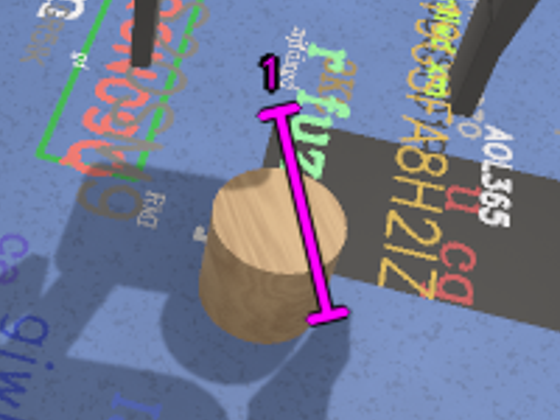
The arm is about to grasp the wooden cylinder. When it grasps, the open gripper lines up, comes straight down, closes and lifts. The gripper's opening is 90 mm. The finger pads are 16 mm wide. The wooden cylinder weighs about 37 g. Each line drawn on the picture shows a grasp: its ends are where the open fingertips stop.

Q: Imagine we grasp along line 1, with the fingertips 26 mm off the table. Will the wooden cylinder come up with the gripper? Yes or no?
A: Yes
